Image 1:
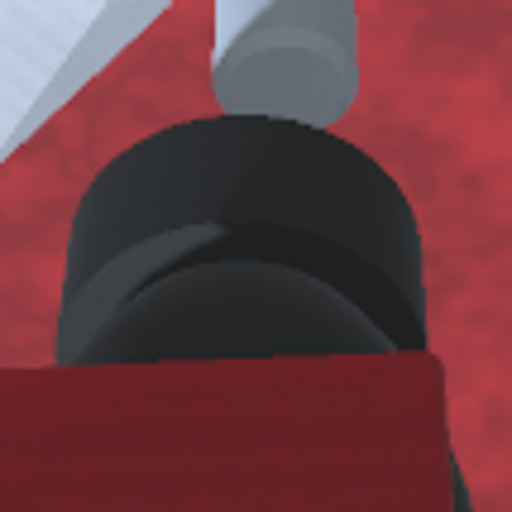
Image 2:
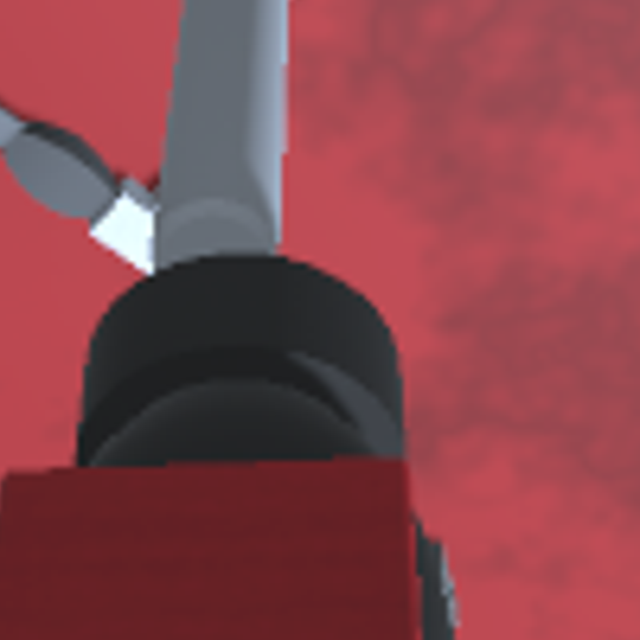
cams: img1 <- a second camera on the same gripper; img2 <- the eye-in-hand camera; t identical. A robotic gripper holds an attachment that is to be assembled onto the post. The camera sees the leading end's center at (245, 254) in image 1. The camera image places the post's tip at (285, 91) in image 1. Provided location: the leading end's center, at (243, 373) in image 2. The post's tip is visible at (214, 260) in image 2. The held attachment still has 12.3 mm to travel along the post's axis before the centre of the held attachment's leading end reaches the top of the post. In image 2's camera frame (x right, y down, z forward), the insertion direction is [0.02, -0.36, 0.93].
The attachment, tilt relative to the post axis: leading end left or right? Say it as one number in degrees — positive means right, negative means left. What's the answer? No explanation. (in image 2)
-1

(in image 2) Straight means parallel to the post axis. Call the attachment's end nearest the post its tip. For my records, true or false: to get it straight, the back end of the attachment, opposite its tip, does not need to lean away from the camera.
True
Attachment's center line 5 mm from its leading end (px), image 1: (242, 320)
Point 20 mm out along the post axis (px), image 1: (288, 369)
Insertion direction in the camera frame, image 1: [-0.01, -0.53, 0.85]
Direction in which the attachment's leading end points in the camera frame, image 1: [0.01, -0.44, 0.90]
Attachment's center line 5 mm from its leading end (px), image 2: (241, 430)
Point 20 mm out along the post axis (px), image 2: (198, 450)
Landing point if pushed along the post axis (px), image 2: (249, 262)
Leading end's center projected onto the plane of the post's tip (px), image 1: (246, 91)
